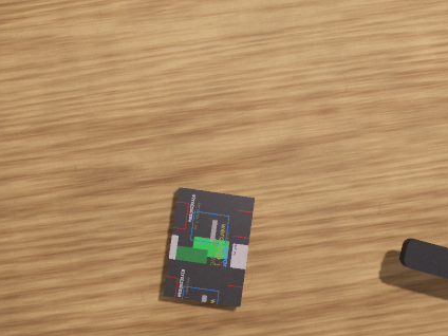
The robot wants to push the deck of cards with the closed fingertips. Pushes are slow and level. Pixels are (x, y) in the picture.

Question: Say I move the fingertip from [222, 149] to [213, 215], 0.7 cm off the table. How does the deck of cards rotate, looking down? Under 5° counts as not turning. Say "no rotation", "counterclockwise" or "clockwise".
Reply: no rotation
